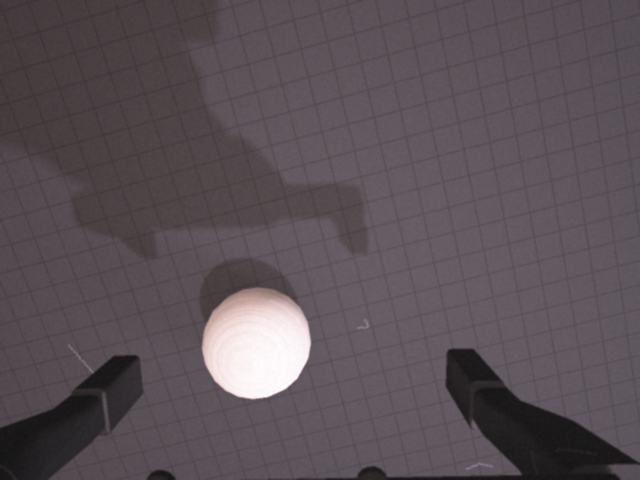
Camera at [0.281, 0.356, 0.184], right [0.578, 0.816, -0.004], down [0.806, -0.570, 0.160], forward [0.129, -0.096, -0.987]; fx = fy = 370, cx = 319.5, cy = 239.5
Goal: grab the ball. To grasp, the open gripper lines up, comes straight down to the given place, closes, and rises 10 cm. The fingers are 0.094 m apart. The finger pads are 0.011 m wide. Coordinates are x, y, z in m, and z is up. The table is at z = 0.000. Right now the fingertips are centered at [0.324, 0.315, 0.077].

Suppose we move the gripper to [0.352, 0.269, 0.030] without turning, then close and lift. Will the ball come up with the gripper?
No.

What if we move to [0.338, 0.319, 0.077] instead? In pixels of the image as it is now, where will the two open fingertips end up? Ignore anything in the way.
[183, 402] and [483, 396]

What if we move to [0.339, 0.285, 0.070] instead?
[115, 444] and [389, 439]

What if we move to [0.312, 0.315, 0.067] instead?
[134, 331] and [416, 325]
